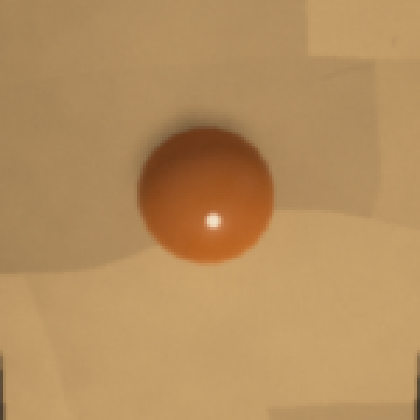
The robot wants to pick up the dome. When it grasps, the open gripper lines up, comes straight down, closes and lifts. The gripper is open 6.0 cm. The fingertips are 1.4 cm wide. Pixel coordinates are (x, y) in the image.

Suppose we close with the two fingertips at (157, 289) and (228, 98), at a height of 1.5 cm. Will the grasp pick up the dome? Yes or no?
No
